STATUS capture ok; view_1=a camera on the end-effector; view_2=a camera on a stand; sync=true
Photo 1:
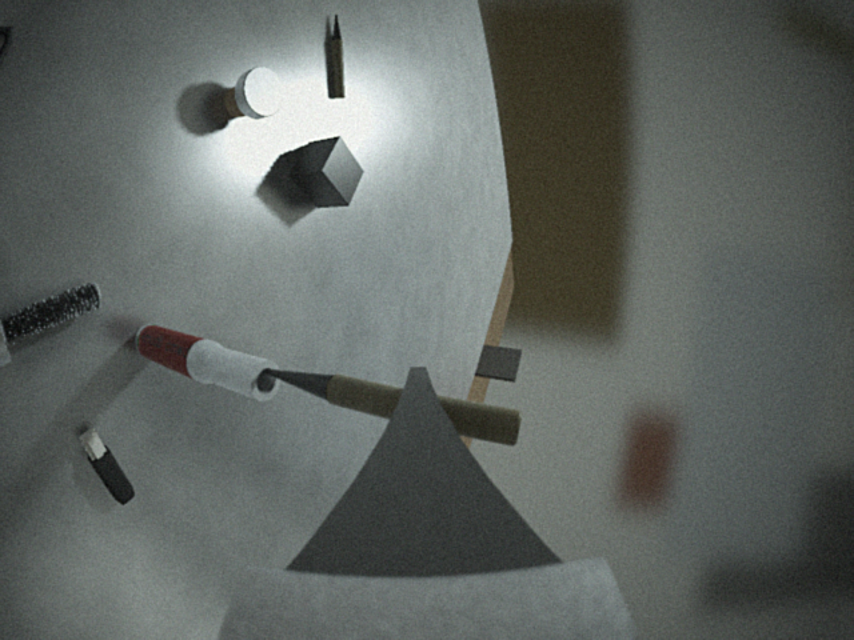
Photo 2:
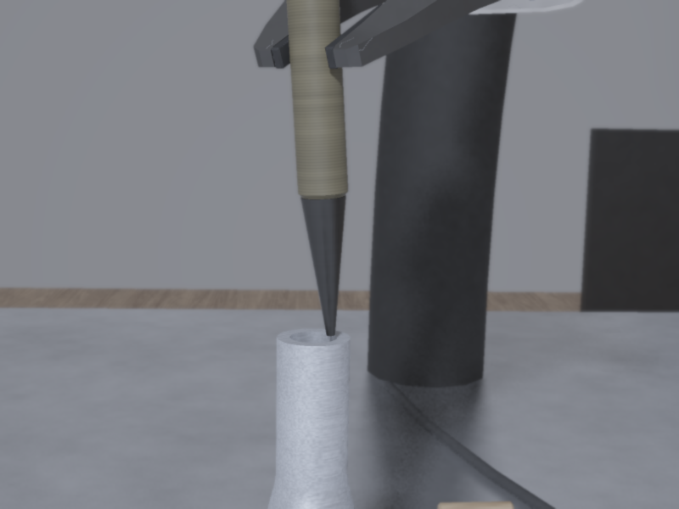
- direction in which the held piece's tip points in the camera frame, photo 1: [-0.94, -0.14, 0.31]
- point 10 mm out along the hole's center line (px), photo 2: (314, 297)
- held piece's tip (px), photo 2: (330, 335)
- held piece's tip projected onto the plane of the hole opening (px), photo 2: (330, 340)
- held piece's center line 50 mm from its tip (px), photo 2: (319, 128)
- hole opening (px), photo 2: (313, 337)
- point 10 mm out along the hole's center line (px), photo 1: (282, 386)
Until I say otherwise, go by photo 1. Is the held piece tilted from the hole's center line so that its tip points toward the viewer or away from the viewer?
toward
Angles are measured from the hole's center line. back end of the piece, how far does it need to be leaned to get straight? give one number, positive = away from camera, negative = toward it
-4°
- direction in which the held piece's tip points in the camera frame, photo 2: [0.05, 0.98, 0.19]
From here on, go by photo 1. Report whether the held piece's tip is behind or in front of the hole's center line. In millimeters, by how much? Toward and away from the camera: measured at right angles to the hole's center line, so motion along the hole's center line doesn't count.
in front, 2.7 mm
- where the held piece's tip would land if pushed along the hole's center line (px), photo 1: (264, 370)
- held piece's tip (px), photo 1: (266, 370)
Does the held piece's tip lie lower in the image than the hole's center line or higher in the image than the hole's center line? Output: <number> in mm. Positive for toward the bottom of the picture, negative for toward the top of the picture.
-4.2
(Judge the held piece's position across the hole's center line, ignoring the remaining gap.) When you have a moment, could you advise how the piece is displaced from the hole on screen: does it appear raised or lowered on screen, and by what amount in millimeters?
Raised, 4.2 mm
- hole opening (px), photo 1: (266, 381)
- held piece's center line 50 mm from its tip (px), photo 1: (371, 398)
